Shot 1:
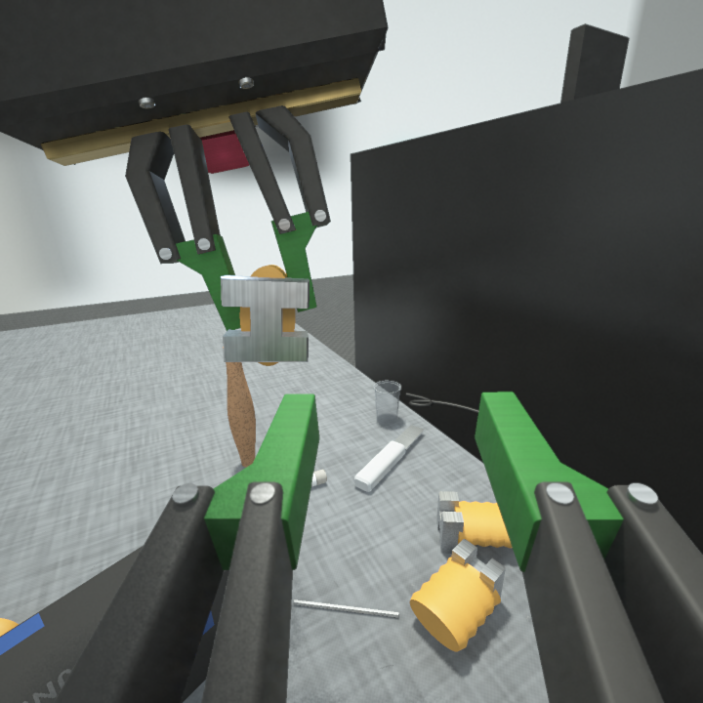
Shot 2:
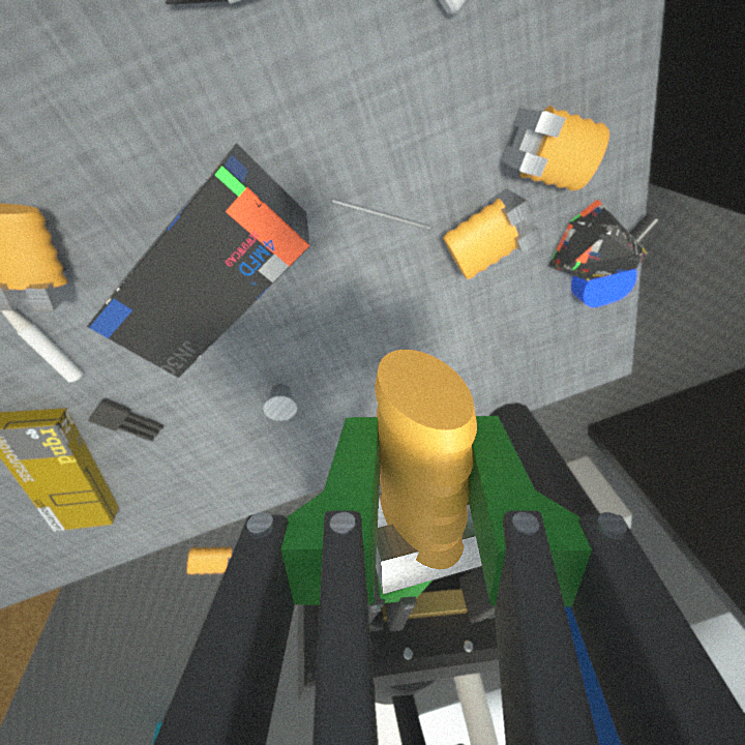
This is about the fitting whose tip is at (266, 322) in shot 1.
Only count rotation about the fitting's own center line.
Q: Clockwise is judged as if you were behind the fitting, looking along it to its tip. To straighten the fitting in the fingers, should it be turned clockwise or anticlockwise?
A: clockwise
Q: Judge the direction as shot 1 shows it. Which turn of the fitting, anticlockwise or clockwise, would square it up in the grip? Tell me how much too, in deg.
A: anticlockwise, 17°
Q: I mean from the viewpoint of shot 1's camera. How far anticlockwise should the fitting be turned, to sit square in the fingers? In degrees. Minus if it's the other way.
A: 17
